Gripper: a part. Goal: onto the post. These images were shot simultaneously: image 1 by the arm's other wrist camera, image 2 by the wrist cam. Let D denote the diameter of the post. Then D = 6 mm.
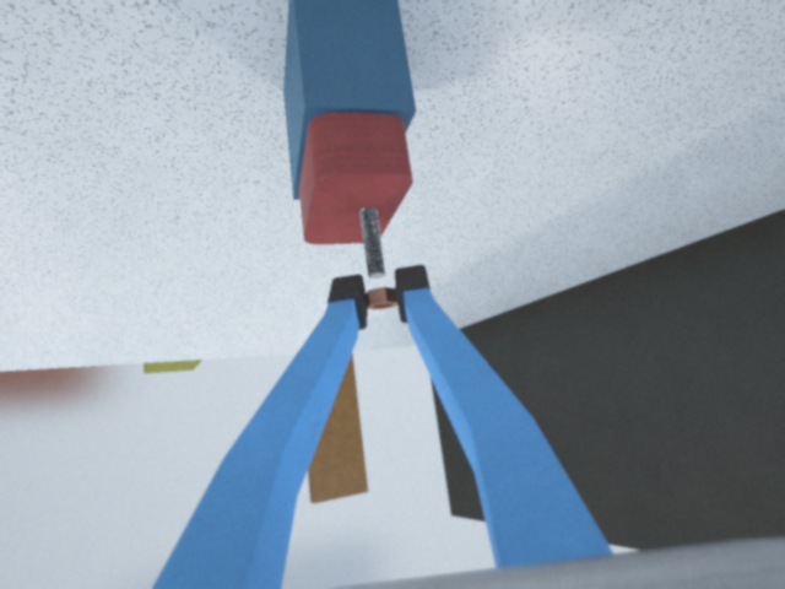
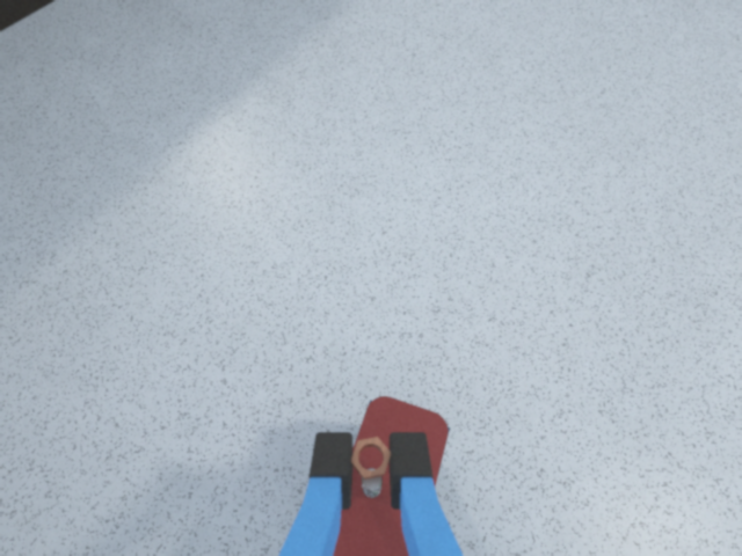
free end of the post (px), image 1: (376, 276)
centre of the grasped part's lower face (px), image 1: (380, 291)
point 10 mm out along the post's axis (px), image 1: (380, 306)
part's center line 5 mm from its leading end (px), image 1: (382, 305)
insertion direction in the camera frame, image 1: [-0.13, -0.96, 0.24]
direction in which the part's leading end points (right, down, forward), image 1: [-0.13, -0.96, 0.24]
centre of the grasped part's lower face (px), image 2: (371, 459)
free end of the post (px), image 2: (372, 479)
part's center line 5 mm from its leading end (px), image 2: (371, 456)
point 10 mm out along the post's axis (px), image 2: (372, 474)
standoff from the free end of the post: 4 mm
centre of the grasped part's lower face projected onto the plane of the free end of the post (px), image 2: (371, 461)
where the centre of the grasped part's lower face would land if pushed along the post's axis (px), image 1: (379, 279)
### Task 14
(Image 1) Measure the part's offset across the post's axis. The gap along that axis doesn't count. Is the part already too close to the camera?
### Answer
No
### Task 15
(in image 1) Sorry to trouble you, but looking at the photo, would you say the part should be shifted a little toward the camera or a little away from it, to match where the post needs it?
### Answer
toward
